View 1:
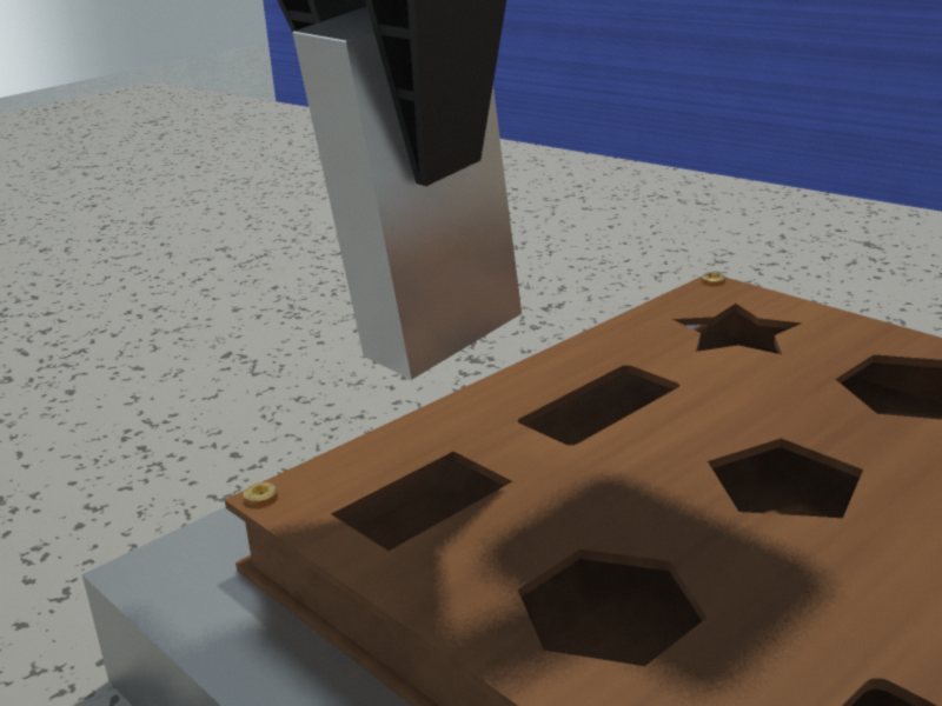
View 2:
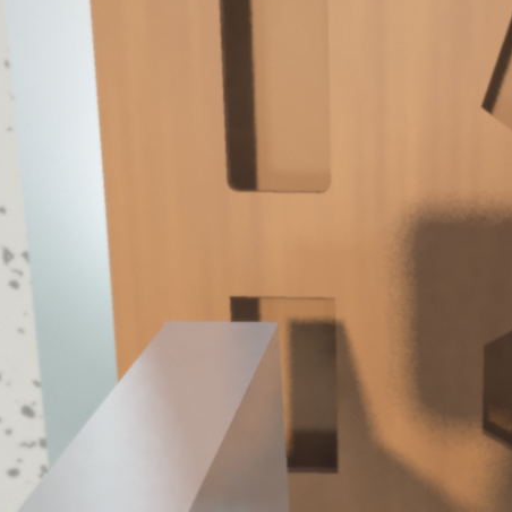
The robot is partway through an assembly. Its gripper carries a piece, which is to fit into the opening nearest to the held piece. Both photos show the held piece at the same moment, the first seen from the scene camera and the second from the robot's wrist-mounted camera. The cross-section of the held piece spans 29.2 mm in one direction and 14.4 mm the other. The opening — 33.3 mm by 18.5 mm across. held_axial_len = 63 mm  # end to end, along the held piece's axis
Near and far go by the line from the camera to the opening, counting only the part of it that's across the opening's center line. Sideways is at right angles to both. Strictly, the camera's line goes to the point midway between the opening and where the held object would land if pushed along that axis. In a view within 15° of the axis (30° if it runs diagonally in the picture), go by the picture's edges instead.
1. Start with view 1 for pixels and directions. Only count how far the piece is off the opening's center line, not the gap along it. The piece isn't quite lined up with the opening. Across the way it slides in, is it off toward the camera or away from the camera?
away
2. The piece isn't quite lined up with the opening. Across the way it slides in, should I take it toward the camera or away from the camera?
toward
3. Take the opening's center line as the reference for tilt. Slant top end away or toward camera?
away
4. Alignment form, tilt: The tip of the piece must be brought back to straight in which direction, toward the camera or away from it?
The tip must be brought back 5° toward the camera.
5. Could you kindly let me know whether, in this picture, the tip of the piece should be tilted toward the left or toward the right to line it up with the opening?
The tip should be tilted toward the left.
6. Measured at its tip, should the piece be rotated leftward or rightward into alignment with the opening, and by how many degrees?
Leftward, 5°
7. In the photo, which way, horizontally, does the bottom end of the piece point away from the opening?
Right
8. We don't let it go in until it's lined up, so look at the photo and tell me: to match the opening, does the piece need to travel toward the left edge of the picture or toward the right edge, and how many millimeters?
Toward the left edge, 6.6 mm
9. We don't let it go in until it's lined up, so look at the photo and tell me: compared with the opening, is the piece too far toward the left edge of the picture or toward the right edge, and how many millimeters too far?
Toward the right edge, 6.6 mm
